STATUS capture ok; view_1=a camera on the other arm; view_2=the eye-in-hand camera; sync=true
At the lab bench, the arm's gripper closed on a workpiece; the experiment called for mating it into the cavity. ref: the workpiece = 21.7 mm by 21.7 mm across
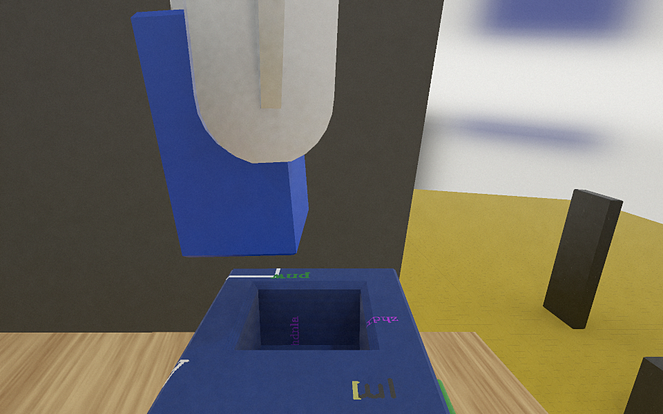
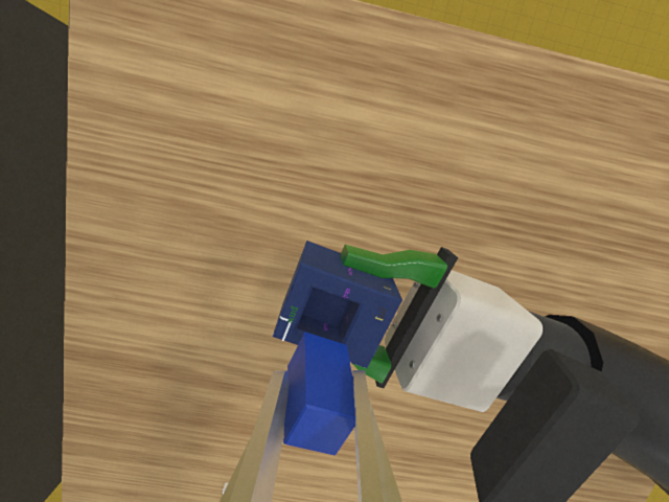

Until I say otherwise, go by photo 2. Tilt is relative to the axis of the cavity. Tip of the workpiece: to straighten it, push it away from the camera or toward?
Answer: Away
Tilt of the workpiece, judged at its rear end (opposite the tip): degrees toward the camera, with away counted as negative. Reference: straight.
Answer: -4.8°
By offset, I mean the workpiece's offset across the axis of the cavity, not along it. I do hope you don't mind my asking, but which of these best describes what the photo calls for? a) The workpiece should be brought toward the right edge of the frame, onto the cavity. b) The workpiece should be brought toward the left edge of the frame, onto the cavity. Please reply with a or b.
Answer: a
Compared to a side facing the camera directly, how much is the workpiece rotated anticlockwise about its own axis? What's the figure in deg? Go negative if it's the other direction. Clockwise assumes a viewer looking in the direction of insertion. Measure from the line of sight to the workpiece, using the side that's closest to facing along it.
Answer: -26.4
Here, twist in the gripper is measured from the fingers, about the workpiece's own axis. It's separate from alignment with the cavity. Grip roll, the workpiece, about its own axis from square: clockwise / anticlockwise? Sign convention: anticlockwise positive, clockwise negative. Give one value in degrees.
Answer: -26.4
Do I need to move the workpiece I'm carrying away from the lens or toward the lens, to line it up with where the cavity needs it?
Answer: I need to move it toward the lens.
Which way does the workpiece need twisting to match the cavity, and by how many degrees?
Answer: Counterclockwise, 3.1°
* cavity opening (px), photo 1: [305, 309]
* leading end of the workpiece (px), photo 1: [253, 233]
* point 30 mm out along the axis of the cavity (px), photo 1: [303, 177]
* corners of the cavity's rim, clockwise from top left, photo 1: [257, 283], [360, 283], [370, 344], [232, 345]
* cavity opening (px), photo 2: [327, 318]
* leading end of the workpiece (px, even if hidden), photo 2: [316, 354]
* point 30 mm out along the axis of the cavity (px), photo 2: [326, 352]
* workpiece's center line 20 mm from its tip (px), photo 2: [318, 386]
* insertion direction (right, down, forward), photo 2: [0.01, -0.34, 0.94]
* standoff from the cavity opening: 17.7 mm
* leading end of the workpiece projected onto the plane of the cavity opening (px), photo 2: [318, 334]
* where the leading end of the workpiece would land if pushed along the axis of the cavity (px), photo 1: [257, 307]
